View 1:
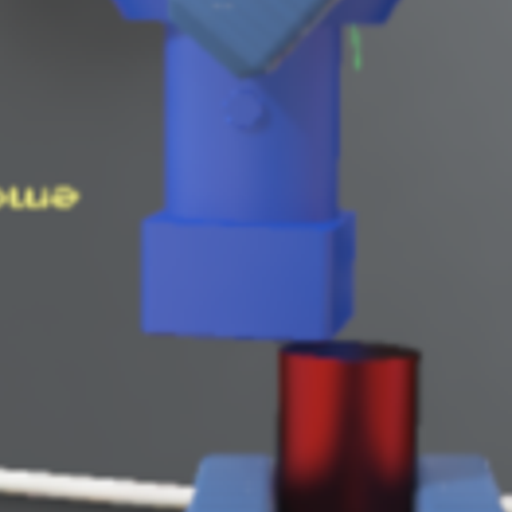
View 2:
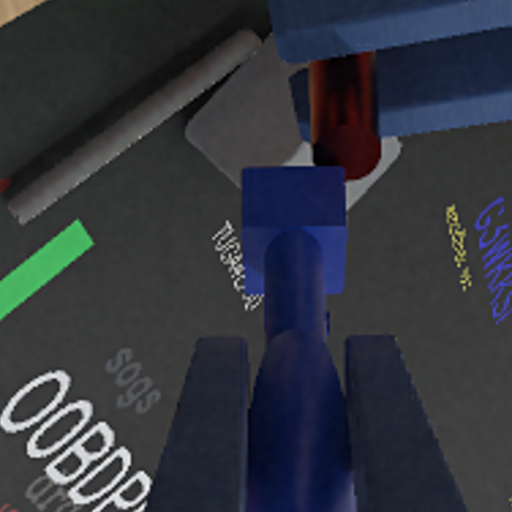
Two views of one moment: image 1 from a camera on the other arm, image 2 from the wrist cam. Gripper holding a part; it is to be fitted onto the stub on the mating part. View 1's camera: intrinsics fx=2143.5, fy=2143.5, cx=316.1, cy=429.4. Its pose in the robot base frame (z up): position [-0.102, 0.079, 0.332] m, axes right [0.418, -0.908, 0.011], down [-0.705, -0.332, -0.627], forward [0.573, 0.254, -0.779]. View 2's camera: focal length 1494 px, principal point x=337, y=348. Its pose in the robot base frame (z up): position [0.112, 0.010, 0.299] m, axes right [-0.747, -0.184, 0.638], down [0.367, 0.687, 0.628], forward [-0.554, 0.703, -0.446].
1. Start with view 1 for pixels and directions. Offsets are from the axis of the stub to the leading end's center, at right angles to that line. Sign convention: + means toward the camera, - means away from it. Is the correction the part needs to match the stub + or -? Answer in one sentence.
The correction is +.
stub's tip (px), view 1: x=349, y=350
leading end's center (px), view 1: x=250, y=326
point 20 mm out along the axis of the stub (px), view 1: x=354, y=97
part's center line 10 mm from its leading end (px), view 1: x=251, y=206
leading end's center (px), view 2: x=292, y=201
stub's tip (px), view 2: x=346, y=154
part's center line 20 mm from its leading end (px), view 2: x=295, y=337
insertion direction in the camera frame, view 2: [-0.03, -0.87, 0.49]
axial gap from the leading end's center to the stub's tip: 0.4 mm
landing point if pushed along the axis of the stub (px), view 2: x=292, y=198
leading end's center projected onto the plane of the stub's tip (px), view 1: x=250, y=330
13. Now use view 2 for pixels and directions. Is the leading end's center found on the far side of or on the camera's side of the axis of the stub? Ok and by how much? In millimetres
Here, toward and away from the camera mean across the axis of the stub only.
9.1 mm to the far side
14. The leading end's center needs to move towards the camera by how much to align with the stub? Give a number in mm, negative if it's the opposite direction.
+9.1
